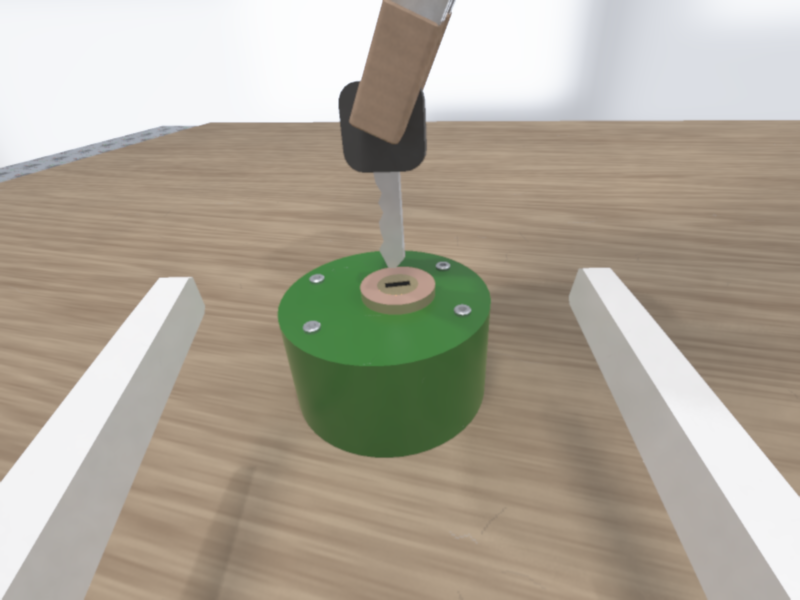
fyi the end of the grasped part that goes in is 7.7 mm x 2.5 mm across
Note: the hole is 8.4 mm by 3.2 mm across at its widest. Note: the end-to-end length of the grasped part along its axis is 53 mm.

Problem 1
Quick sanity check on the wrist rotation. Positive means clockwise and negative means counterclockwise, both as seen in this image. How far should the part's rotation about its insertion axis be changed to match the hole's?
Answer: -19°
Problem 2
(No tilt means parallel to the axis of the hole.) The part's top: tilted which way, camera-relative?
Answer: Away from the camera.
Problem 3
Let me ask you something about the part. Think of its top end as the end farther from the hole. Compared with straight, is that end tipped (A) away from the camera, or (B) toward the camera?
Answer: A
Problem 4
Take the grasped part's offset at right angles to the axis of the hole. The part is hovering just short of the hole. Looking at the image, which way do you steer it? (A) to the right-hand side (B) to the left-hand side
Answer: A
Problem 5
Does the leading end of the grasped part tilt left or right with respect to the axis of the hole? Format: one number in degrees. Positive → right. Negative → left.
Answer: 0
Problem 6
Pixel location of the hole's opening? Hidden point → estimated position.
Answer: (397, 284)
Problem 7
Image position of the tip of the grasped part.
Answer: (393, 266)
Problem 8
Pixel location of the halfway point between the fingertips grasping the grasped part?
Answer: (384, 118)
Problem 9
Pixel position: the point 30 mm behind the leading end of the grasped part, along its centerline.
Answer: (386, 169)
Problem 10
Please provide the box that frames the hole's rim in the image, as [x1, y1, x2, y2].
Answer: [384, 280, 410, 288]
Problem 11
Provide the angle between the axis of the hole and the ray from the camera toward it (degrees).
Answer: 60°
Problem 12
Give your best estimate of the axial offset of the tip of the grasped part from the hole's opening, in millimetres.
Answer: 7.0 mm
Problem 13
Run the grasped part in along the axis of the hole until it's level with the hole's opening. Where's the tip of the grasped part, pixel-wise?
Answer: (394, 285)
